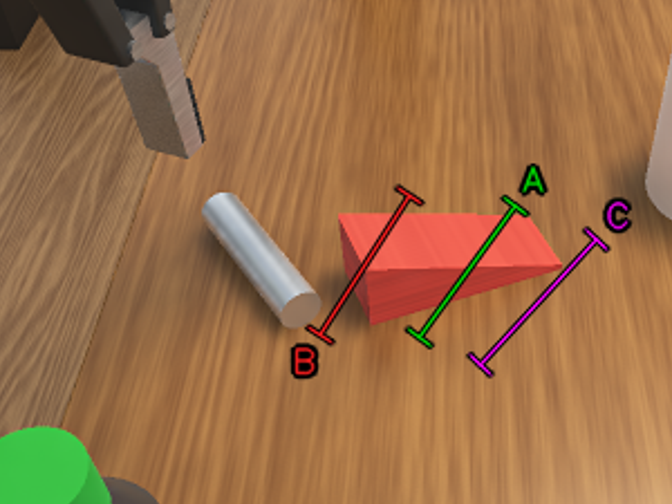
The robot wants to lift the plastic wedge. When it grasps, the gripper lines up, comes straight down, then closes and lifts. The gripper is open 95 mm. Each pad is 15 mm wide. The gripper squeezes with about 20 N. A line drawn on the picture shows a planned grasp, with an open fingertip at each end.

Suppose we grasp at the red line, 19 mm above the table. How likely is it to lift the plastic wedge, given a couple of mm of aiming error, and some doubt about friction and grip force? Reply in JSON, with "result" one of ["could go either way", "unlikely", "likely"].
{"result": "unlikely"}
